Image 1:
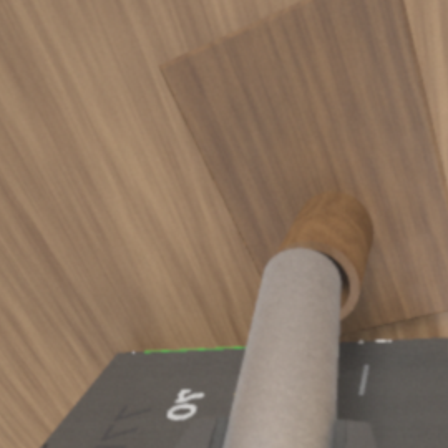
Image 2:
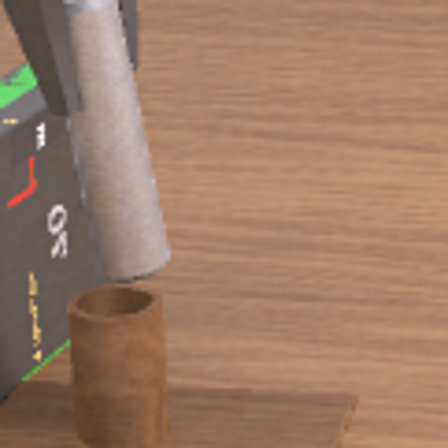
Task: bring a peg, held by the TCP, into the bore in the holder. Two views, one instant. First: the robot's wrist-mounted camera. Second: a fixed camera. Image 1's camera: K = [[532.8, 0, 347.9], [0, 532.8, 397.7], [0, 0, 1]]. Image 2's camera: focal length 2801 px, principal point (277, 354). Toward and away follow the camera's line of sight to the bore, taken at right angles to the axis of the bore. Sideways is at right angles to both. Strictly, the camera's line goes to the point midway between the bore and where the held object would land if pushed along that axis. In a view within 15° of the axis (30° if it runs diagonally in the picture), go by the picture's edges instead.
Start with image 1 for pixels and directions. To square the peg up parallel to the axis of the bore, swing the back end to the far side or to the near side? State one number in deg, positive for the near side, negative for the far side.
1

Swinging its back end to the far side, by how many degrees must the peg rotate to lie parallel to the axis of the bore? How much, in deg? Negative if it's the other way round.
-1

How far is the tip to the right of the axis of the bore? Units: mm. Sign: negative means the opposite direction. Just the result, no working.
-3

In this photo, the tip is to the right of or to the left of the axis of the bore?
Left

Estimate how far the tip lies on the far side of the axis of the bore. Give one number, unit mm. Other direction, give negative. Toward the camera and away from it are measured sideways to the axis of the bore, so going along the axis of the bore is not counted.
-6

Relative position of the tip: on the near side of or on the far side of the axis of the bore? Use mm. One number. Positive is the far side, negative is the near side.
-6

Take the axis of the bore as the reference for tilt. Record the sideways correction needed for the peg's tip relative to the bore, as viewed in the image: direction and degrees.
Right, 8°

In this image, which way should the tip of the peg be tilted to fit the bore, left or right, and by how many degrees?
Right, 8 degrees
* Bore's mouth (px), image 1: (313, 285)
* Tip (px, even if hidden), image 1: (302, 278)
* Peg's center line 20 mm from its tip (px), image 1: (295, 335)
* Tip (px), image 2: (136, 269)
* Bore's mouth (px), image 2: (114, 301)
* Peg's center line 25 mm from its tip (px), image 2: (114, 168)
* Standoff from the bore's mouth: 9 mm
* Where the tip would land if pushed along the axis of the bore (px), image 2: (138, 305)
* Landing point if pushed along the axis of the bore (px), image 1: (310, 260)

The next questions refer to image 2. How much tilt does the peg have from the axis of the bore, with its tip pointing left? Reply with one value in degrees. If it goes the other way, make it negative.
-8

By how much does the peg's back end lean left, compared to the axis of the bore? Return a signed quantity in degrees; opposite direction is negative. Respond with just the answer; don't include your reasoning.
8

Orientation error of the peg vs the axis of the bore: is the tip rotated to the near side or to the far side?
Far side

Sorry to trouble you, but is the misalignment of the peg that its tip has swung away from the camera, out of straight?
Yes
